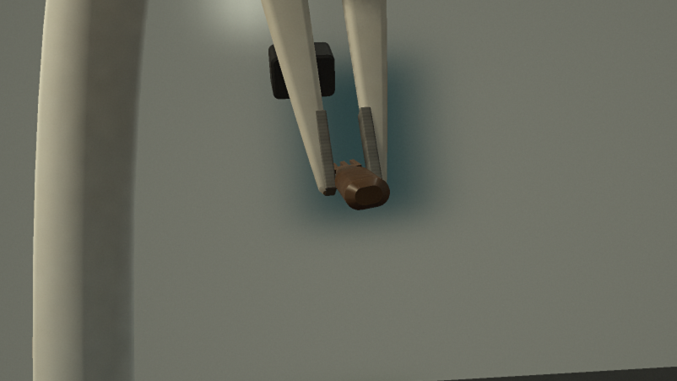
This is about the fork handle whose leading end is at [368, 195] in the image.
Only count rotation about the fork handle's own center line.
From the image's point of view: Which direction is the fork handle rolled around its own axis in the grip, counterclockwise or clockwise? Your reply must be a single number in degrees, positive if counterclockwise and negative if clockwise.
6.2

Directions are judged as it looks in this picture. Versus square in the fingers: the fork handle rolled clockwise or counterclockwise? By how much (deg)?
6.2 degrees counterclockwise
